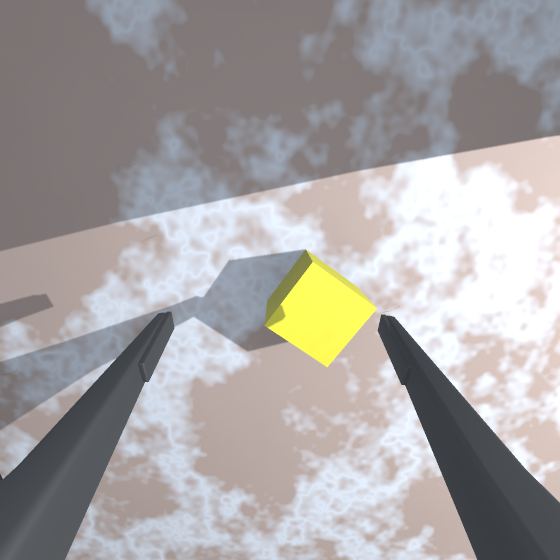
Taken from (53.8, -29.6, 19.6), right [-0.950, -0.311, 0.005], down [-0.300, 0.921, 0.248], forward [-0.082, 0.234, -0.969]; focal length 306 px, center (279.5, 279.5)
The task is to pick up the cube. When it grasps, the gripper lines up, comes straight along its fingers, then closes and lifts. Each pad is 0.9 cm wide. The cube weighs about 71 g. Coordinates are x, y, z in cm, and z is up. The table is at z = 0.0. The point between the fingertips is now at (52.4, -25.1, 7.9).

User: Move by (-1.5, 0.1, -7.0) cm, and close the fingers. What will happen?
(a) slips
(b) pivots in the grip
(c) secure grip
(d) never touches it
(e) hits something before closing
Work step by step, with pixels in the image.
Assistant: Open fingertips: (232, 286) and (364, 288)
Their height above the table: 0.9 cm
Way in: clear.
The fingers overlap it by 3.6 cm from their tips.
Width at the pads: 5.6 cm
Once gripped, the pads press on it about 10° from head-on.
Weight: about 71 g
Center of mass: (315, 303)
The pads can hold that.
Answer: c

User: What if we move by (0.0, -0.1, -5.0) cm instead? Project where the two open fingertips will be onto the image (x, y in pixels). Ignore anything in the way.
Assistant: (202, 284) and (351, 286)
